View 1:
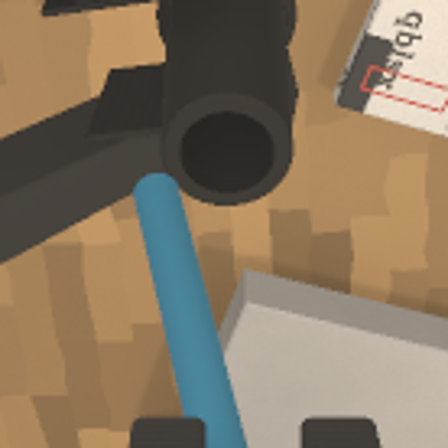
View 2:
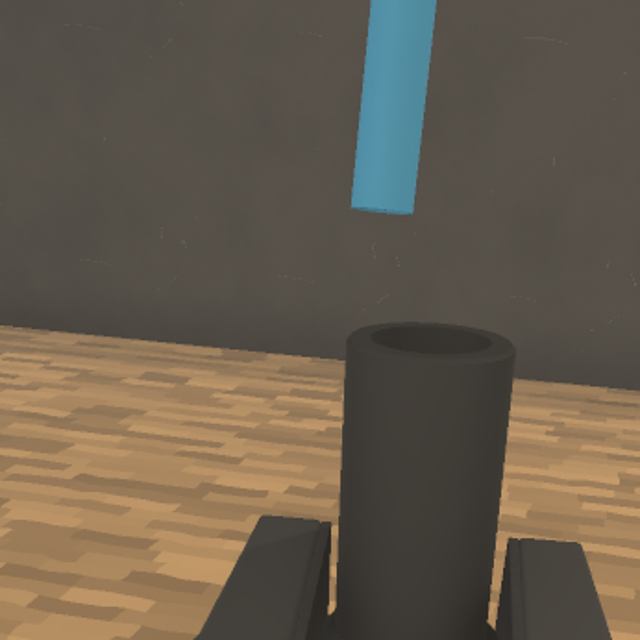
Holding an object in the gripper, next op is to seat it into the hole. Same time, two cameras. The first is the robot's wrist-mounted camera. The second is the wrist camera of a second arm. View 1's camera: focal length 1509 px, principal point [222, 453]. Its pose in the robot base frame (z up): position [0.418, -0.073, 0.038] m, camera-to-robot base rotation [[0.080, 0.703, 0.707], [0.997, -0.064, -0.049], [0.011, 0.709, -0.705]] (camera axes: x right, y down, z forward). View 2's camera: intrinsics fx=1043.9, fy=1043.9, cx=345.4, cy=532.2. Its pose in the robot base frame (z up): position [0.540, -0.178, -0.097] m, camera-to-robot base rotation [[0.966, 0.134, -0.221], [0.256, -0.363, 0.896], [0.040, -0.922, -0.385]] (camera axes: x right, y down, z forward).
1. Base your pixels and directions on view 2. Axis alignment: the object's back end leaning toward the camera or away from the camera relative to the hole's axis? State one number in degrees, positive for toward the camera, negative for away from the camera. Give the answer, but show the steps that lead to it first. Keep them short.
If it were straight, the object would be seen about 84° from end-on
It's seen about 94° from end-on
Its back end leans 94 - 84 = 10° away from the camera, so its tip points toward the camera
So: -10
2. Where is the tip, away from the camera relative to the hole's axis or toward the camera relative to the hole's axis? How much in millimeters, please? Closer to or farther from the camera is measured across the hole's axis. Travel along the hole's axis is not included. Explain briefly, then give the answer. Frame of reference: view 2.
View 2: tip at [381, 210], hole at [431, 339]
View 1: tip at [156, 192], hole at [227, 153]
Let g be the gap along the axis, d the offset away from view 2's camera, and s the offset to the right in view 2
s ≈ -5.2 mm
In view 2 it looks 10.5 mm out along the axis: 0.98 g + 0.22 d + 0.01 s = 10.5
In view 1 it looks -8.2 mm across the axis (right is positive): 0.96 d + 0.27 s = -8.2
Solving: g = 12.4 mm, d = -7.1 mm
So: toward, 7.1 mm
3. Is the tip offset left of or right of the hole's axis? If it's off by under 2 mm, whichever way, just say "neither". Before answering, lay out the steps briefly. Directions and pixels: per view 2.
Tip at [381, 210], hole at [431, 339]
Gap along the axis ≈ 12.4 mm
Pushed straight in, it lands at [374, 353]
Its miss has a component of 55.7 px left
Scale that way ≈ 10.75 px/mm
Offset = 55.7 / 10.75 = 5.2 mm
So: left
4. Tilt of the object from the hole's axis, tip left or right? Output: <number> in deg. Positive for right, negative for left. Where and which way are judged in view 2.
-3
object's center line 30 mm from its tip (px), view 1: [199, 366]
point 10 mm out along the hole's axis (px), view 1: [227, 202]
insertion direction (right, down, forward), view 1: [0.00, -0.71, 0.70]
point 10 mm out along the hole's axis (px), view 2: [438, 232]
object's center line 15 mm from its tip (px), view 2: [401, 20]
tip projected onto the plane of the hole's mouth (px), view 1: [159, 131]
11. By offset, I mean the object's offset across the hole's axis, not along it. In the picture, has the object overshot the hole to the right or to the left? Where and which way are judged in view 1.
It has overshot to the left.
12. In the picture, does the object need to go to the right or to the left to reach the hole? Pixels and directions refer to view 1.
It needs to go to the right.
